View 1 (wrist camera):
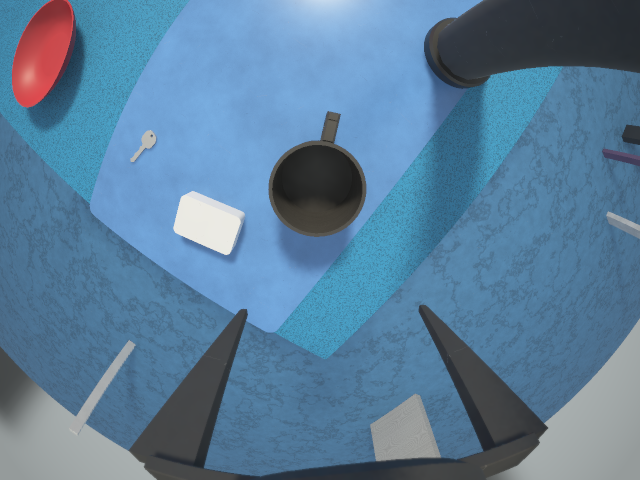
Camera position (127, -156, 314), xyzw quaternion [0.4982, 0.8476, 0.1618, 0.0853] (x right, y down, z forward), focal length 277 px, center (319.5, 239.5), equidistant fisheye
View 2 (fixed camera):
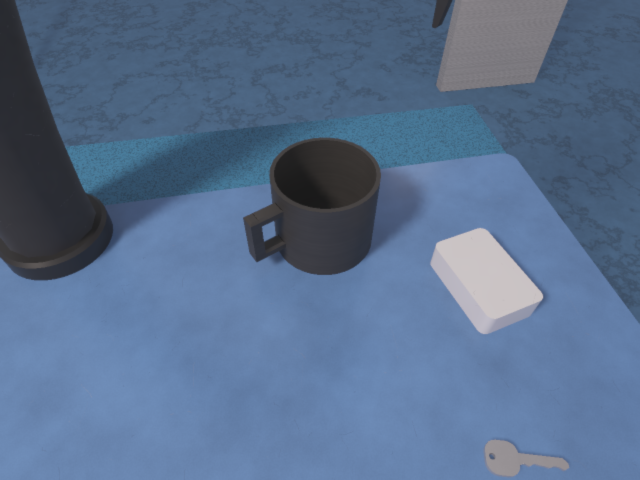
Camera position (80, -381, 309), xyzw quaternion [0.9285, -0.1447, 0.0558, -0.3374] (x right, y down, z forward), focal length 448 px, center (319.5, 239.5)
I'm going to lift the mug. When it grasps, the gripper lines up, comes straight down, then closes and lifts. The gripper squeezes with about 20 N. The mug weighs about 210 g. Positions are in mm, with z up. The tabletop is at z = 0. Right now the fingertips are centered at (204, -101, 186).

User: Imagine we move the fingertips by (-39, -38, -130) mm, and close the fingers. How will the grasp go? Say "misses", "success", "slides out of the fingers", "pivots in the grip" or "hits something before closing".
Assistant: success

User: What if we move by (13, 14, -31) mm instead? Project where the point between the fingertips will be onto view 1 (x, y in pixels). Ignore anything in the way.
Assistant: (340, 306)

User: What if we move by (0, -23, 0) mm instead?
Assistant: (298, 295)

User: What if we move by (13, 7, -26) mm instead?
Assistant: (331, 307)

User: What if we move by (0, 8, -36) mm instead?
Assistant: (341, 285)

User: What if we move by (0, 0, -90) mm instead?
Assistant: (328, 249)

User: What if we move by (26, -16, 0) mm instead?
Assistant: (289, 331)

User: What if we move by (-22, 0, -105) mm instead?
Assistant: (339, 223)

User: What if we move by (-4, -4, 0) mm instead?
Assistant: (332, 304)
